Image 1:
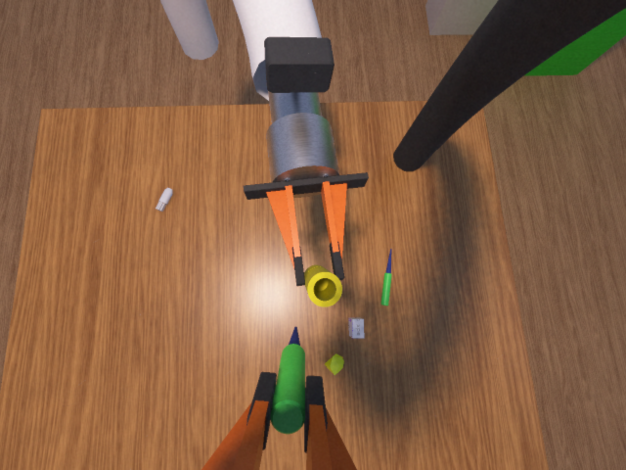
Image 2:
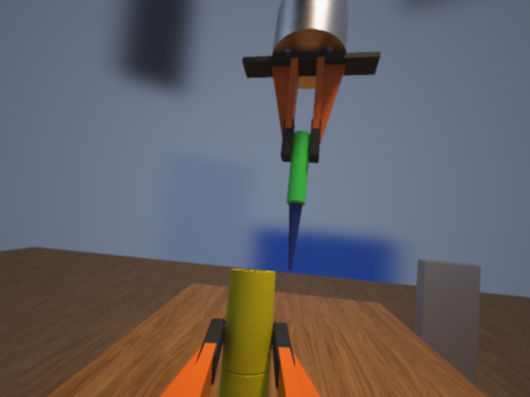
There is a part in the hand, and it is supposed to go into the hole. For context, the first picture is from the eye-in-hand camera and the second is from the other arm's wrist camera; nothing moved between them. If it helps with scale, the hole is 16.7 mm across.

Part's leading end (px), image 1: [295, 327]
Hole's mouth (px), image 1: [324, 289]
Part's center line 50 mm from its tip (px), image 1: [293, 358]
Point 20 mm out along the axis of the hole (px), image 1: [328, 294]
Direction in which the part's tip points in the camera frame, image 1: [-0.03, -0.03, 1.00]
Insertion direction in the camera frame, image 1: [-0.08, 0.03, 1.00]
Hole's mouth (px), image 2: [253, 270]
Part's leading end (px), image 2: [289, 270]
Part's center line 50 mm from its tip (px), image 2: [296, 198]
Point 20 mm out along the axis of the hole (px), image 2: [255, 234]
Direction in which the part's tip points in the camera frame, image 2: [-0.12, 0.95, -0.29]
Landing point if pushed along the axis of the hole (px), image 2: [289, 271]
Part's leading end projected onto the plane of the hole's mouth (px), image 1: [295, 327]
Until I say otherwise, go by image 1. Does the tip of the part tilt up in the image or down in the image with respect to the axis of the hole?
Up
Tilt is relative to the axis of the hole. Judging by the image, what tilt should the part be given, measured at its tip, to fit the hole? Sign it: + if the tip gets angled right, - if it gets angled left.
-3°
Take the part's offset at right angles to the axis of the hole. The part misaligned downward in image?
Yes
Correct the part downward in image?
No
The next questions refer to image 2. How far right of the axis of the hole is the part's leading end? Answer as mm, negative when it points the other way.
22.3
